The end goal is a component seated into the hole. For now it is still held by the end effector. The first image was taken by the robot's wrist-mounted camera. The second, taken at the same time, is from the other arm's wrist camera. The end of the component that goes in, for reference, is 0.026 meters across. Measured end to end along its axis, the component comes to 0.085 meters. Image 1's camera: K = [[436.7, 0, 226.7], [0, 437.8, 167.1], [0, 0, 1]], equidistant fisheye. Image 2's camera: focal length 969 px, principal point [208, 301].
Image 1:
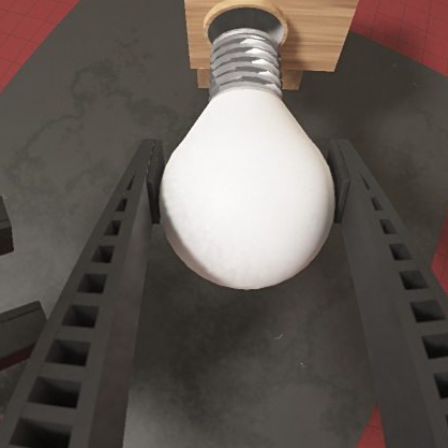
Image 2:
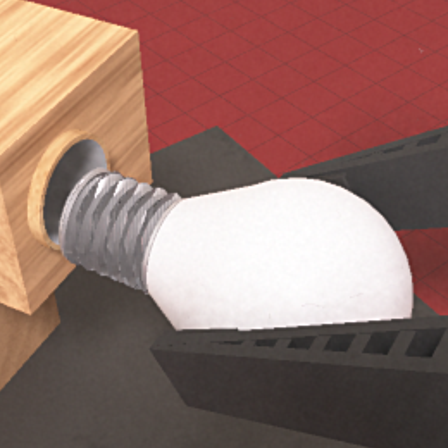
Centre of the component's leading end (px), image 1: [245, 48]
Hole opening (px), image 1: [245, 33]
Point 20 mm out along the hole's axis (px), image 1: [246, 78]
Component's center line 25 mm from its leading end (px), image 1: [246, 107]
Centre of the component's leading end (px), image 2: [86, 214]
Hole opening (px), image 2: [76, 192]
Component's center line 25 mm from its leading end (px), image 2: [171, 247]
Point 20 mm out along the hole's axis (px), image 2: [145, 216]
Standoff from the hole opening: 1.8 mm
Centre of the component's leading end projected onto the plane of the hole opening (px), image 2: [79, 212]
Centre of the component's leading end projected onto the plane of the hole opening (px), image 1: [245, 45]

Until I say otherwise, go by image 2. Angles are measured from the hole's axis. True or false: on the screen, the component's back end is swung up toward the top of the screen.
False

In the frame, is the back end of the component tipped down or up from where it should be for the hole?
down

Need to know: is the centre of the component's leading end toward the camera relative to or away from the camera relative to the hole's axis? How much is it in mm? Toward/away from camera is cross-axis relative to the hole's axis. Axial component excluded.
4.8 mm away

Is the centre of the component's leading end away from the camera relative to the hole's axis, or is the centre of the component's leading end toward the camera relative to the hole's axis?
Away

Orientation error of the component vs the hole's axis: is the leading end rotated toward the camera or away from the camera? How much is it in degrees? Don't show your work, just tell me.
1° toward

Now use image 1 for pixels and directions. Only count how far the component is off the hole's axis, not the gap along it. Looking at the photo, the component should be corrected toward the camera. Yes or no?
Yes

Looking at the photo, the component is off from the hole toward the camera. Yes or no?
No
